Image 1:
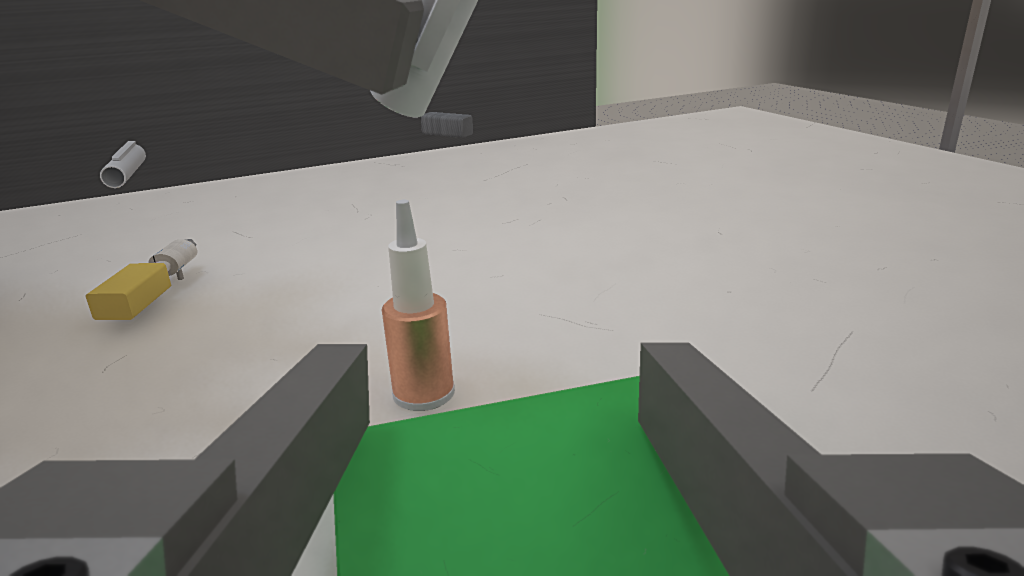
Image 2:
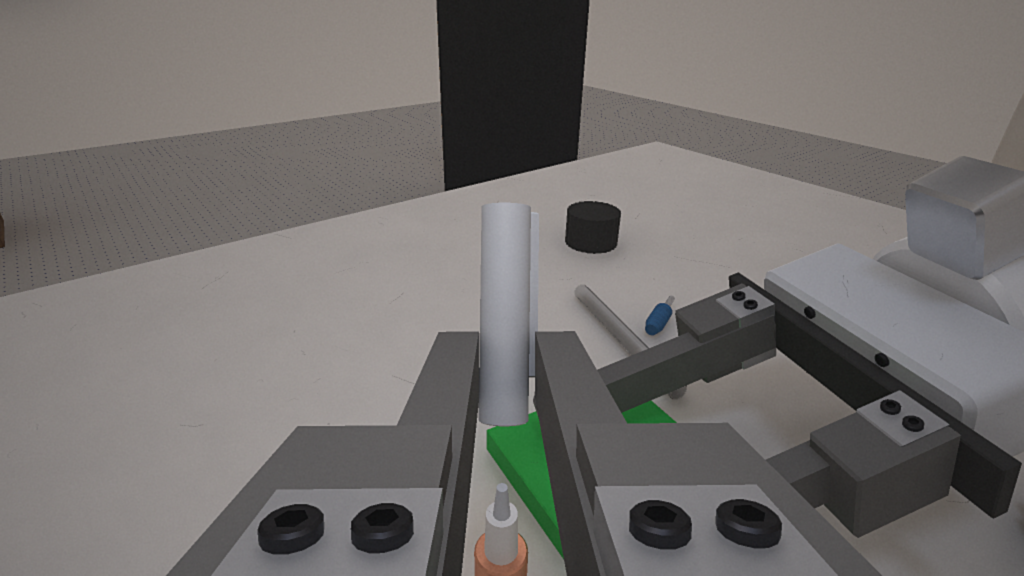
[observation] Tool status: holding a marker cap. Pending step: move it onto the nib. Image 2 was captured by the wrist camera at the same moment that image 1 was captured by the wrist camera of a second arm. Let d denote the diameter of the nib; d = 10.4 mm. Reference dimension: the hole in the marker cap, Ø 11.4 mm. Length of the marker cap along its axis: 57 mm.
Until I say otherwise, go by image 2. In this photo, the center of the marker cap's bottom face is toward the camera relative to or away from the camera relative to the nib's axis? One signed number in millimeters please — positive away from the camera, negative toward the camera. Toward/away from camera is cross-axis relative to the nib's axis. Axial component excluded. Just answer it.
1
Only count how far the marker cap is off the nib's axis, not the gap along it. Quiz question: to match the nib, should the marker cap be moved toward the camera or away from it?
Toward it
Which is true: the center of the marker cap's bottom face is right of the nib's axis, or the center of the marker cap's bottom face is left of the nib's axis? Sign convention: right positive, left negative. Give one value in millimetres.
0
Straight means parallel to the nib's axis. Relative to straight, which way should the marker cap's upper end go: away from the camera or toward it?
Its upper end should go toward the camera.
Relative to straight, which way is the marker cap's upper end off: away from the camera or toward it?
Its upper end is off away from the camera.
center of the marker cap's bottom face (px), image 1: (396, 101)
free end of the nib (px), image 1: (402, 201)
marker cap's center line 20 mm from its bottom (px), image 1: (433, 19)
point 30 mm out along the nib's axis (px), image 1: (387, 72)
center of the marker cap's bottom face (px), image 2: (503, 421)
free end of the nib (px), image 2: (502, 487)
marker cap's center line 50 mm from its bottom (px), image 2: (505, 232)
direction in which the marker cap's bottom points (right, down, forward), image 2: [-0.01, 1.00, -0.03]
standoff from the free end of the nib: 24 mm
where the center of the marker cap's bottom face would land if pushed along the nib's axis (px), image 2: (502, 483)
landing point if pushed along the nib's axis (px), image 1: (407, 201)
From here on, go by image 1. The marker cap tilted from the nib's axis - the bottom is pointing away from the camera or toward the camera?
away
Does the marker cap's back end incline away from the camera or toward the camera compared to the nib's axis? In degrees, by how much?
toward, 14°
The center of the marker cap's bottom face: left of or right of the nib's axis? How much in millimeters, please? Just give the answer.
right, 1 mm
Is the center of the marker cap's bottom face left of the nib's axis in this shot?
no
